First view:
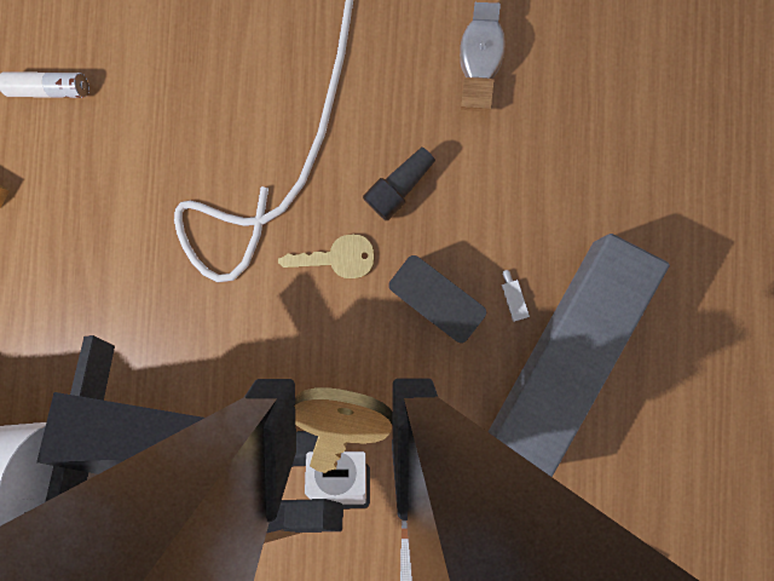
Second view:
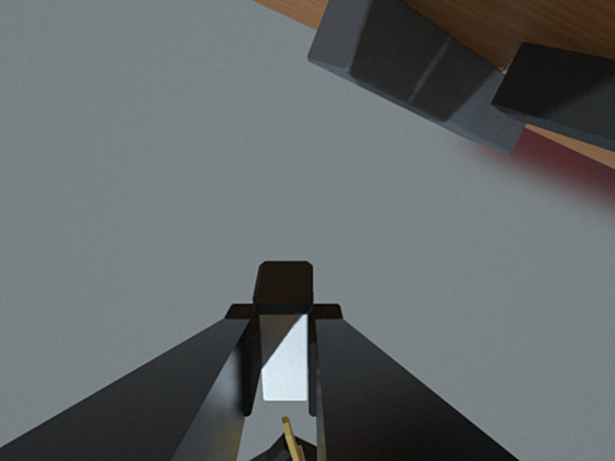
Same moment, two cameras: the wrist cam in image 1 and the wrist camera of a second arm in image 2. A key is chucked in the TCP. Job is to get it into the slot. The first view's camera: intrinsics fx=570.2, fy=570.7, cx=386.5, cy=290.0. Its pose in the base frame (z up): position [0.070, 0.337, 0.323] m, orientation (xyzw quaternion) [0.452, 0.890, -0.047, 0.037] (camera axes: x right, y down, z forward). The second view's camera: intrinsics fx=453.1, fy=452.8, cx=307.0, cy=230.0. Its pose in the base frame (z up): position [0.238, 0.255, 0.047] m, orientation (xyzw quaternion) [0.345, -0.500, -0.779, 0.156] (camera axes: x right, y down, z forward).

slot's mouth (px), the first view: (335, 473)
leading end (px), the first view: (322, 468)
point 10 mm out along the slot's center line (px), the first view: (333, 468)
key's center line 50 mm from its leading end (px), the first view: (346, 407)
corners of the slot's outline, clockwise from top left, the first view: (322, 469), (348, 468), (348, 477), (322, 477)
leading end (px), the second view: (285, 419)
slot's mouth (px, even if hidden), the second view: (287, 377)
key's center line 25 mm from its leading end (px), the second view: (296, 458)
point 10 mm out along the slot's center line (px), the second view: (287, 399)
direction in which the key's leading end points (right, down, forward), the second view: [-0.15, -0.80, -0.58]
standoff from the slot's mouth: 16 mm
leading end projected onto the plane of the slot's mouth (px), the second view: (284, 384)
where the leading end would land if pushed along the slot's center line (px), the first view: (325, 475)

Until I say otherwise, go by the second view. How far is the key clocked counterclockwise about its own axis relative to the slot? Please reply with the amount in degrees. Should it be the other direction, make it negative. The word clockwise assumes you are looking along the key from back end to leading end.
-9

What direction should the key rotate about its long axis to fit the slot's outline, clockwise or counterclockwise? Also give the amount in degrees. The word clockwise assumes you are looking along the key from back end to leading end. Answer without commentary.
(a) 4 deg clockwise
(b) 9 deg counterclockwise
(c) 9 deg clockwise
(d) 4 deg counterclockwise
b

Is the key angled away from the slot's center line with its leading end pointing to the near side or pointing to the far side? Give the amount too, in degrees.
near side, 10 deg

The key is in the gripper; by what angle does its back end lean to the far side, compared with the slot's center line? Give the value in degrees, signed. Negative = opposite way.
10

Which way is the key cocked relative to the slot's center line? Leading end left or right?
left

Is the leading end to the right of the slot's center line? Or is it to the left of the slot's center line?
left

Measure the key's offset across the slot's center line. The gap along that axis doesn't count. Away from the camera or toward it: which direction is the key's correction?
Away from the camera.

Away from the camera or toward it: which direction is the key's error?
Toward the camera.

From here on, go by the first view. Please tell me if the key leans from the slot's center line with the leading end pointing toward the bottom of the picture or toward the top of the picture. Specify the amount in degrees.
down, 8 deg

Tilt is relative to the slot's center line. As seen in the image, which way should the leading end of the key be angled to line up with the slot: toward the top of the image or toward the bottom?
top
